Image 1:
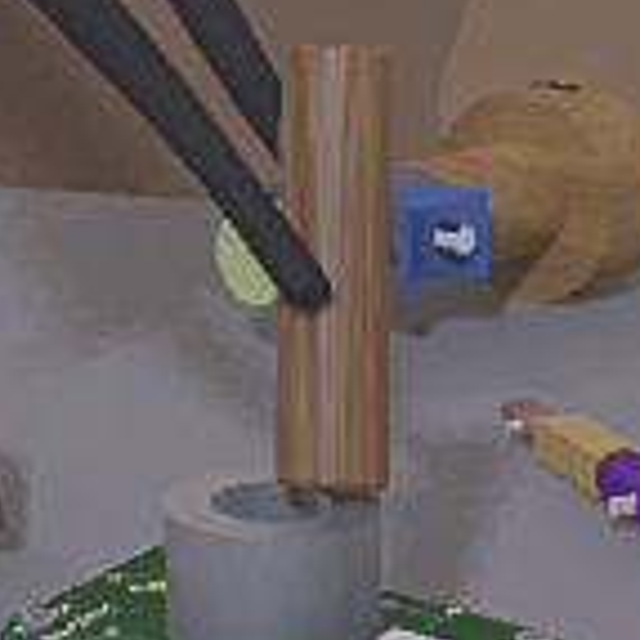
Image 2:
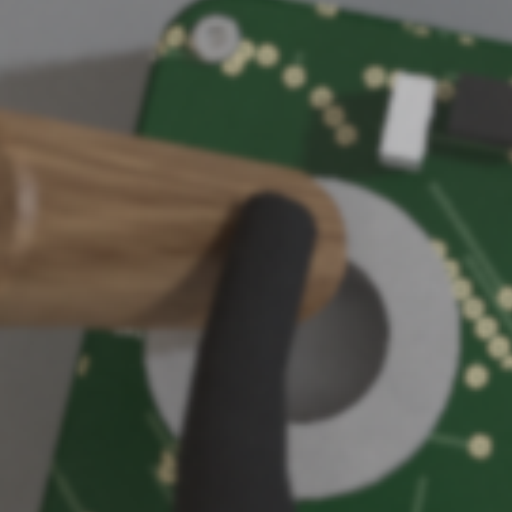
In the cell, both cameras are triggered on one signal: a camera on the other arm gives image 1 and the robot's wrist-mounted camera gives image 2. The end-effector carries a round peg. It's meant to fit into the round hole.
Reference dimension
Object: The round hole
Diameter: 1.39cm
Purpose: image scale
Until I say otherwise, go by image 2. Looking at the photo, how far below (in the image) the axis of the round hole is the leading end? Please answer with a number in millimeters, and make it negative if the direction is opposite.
-6.5
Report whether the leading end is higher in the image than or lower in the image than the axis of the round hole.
higher
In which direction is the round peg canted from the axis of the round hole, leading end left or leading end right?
right
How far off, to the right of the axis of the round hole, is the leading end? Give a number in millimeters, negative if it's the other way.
-2.3
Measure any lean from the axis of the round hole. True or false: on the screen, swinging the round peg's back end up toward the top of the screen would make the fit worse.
False
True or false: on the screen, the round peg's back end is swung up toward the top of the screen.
False
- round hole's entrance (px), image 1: [270, 501]
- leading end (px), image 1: [331, 487]
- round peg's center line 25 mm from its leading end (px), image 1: [333, 274]
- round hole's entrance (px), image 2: [302, 334]
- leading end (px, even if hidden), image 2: [275, 248]
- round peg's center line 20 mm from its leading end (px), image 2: [168, 237]
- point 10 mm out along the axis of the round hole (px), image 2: [296, 323]
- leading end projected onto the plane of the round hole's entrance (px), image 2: [276, 251]
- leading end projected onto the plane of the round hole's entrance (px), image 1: [331, 503]
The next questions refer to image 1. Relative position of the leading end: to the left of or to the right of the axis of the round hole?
right
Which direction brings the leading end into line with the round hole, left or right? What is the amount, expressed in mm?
6.9 mm left
